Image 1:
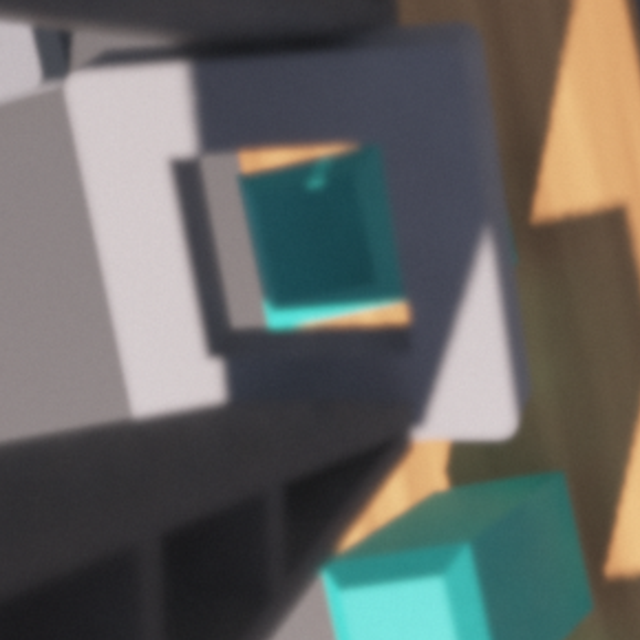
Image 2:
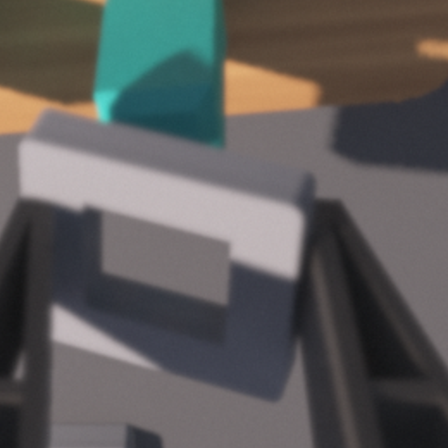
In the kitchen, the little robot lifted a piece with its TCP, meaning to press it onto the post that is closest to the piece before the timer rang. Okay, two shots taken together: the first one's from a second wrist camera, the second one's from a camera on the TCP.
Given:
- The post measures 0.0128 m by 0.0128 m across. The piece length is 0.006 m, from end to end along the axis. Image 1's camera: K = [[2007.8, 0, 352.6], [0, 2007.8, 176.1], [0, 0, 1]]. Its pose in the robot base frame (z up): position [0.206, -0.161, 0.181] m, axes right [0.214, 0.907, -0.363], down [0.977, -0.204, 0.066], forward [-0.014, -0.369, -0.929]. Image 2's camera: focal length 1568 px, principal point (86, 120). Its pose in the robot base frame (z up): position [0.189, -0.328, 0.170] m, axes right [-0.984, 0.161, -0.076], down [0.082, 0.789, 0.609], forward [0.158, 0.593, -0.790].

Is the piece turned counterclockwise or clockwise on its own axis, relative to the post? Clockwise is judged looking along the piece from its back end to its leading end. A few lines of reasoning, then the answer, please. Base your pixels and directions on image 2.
Across its leading end, its midline runs from (44, 205) to (306, 274)
Matched to the post, that would run from (46, 221) to (306, 257)
So it's rolled about 9° clockwise
=> Clockwise

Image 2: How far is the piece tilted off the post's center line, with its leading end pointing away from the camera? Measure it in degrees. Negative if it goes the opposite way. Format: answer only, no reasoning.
-4

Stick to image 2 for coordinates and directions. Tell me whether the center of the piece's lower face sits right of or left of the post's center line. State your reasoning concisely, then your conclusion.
Leading end at (172, 239), post at (160, 146)
Gap along the axis ≈ 10.2 mm
Pushed straight on, it lands at (175, 177)
Its miss has a component of 16.8 px right
Scale that way ≈ 9.13 px/mm
Offset = 16.8 / 9.13 = 1.8 mm
=> Right

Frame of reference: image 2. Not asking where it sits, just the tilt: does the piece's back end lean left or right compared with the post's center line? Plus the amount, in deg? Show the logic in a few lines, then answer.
Leading end at (172, 239)
10 mm back along its center line: (140, 305)
If it were straight, that would be at (169, 305)
The difference has a component of 28.7 px left
At about 9.96 px/mm, that's 28.7 / 9.96 = 2.9 mm
Its back end leans asin(2.9 / 10) = 17° that way, so its leading end points right
=> Left, 17 degrees

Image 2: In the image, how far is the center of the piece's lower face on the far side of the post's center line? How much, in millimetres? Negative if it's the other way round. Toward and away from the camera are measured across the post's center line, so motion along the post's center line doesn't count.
+4.3
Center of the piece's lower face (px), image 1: (313, 226)
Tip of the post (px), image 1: (314, 239)
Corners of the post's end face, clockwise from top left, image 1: (253, 195), (353, 173), (377, 283), (276, 303)
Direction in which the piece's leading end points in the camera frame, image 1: [0.27, -0.35, 0.90]
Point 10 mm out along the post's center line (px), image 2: (156, 206)
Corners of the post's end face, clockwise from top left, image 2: (114, 117), (195, 110), (204, 174), (126, 180)
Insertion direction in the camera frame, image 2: [0.08, -0.61, 0.79]
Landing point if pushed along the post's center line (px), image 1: (363, 214)

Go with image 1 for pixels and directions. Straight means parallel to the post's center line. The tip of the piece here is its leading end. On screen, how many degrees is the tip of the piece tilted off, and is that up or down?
17°, up

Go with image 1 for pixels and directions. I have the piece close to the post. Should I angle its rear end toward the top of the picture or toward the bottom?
Top

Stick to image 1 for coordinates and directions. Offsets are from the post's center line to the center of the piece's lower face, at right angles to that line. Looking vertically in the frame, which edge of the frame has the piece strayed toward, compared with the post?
The top edge

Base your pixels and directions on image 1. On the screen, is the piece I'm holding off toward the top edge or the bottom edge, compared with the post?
top
